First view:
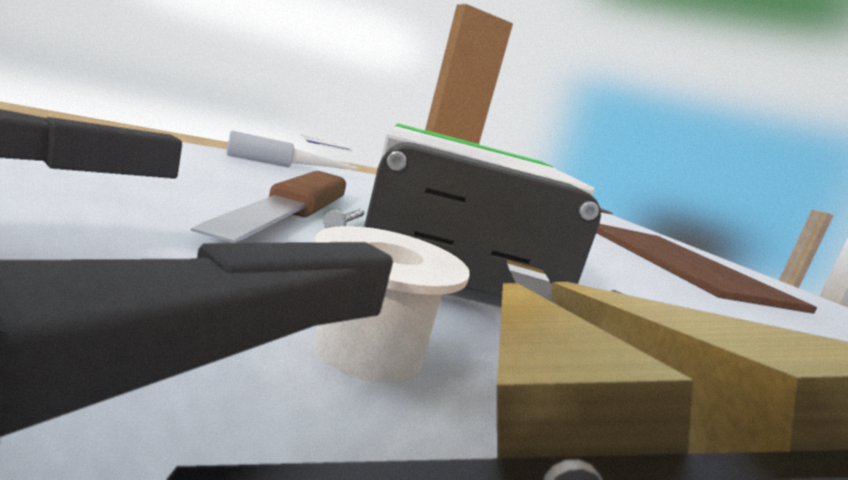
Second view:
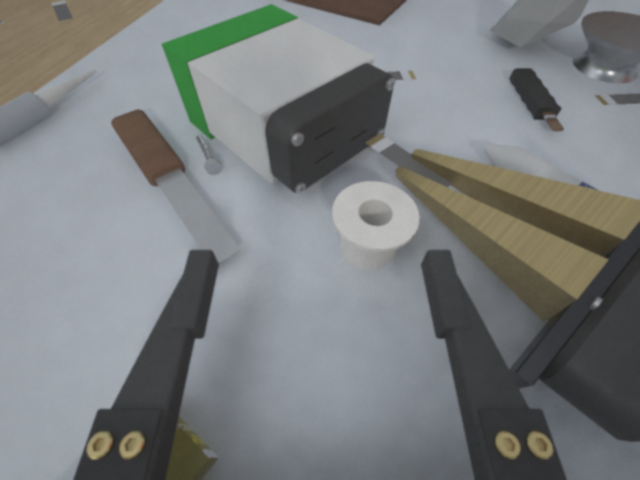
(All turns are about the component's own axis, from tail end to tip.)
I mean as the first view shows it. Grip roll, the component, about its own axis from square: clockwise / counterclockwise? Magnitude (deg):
clockwise, 18°
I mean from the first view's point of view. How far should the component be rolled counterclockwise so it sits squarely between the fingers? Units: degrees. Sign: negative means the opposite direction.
18
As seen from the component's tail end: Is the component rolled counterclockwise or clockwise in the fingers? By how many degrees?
clockwise, 18°
